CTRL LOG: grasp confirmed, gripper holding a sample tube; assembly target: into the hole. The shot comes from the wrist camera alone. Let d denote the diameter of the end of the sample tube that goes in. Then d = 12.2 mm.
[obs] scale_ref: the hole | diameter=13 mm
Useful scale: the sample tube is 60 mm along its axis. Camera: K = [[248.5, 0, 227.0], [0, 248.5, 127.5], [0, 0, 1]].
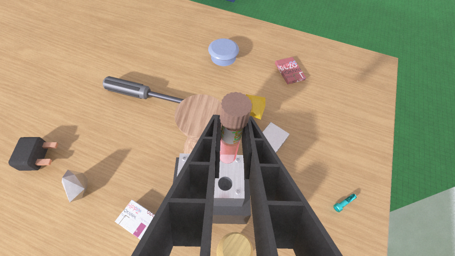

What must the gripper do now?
Tilt the sample tube's rear end 3° left, pivoting on its tip. Then push it straight in.
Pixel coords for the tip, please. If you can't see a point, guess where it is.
(227, 155)
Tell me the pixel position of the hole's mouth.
(225, 183)
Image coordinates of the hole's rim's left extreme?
(217, 183)
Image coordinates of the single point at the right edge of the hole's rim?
(232, 184)
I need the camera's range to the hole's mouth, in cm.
22.7 cm
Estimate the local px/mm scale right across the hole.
1.1
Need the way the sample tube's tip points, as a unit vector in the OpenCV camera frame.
[-0.08, 0.52, 0.85]
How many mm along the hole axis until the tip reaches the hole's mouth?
Hard to tell at this size: about 38 to 62 mm. A closer look would help.
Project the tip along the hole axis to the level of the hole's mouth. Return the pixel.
(225, 183)
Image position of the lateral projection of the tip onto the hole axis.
(227, 155)
